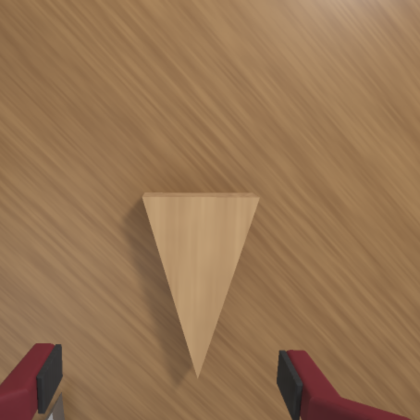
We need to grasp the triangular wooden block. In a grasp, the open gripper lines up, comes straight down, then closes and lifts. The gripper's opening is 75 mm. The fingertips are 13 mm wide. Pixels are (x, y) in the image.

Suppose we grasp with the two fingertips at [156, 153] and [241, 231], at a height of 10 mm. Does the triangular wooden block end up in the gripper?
No
